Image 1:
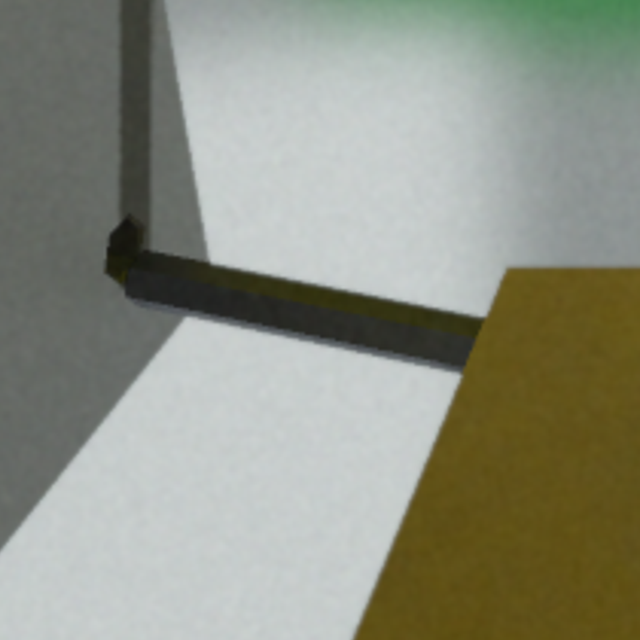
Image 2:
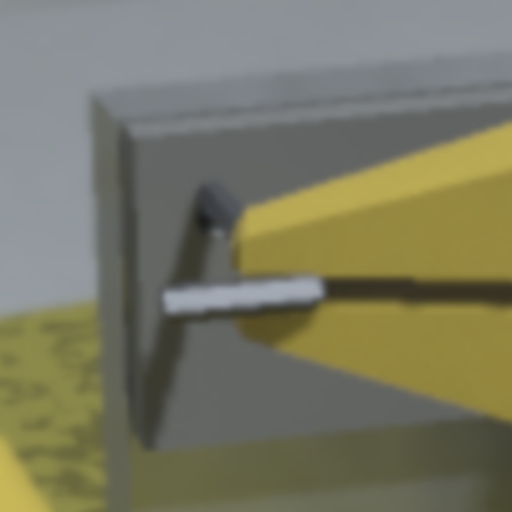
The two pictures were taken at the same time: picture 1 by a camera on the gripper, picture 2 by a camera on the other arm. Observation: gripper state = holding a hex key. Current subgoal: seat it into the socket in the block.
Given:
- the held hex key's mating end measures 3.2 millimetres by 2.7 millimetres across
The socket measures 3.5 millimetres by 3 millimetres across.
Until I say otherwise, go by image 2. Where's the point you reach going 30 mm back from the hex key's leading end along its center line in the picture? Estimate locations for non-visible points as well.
(293, 288)
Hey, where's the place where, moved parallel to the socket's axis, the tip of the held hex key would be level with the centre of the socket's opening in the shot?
(209, 194)
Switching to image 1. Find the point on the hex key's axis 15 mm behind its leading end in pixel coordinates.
(392, 329)
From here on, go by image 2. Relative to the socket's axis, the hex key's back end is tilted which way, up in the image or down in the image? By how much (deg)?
0 deg
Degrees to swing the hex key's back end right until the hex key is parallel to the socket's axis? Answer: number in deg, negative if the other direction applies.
+1
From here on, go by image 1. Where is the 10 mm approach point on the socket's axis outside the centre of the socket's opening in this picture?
(292, 285)
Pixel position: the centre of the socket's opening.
(124, 249)
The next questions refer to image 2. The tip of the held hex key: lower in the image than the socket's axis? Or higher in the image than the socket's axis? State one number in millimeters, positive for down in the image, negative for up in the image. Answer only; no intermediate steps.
-2.2
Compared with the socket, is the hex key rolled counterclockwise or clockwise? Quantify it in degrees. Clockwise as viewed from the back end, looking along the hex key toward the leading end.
0 deg
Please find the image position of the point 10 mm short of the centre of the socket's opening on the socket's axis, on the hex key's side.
(241, 246)
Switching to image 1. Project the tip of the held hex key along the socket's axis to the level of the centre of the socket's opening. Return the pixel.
(135, 276)
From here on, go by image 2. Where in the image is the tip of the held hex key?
(210, 195)
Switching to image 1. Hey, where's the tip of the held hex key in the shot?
(138, 277)
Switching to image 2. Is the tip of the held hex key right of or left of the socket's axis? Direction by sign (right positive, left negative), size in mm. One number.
-0.5
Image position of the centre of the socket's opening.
(213, 217)
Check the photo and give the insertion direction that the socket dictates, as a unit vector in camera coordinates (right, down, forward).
[-0.10, -0.32, 0.94]
